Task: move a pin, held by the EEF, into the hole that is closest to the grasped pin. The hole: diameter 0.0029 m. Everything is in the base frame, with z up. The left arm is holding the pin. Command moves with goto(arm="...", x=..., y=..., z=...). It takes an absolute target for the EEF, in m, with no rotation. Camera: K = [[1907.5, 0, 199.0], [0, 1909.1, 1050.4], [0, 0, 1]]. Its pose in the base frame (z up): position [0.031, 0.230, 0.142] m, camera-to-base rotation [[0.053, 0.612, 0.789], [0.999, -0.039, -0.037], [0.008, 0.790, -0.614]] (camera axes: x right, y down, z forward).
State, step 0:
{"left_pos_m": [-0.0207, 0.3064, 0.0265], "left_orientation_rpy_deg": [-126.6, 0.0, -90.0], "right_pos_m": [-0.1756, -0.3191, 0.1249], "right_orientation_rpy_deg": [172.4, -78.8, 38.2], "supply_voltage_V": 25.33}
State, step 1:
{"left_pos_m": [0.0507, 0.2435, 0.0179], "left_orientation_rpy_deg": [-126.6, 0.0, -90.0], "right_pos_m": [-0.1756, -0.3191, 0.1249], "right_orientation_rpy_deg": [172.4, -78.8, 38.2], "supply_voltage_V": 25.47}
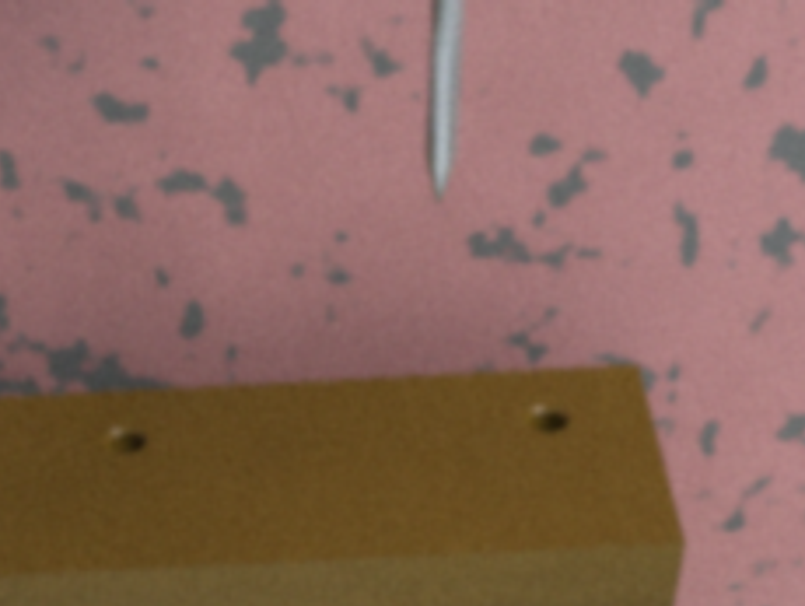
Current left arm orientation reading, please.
[-126.6, 0.0, -90.0]

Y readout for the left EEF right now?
0.2435

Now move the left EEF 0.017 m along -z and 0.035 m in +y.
goto(arm="left", x=0.0507, y=0.2785, z=0.0009)
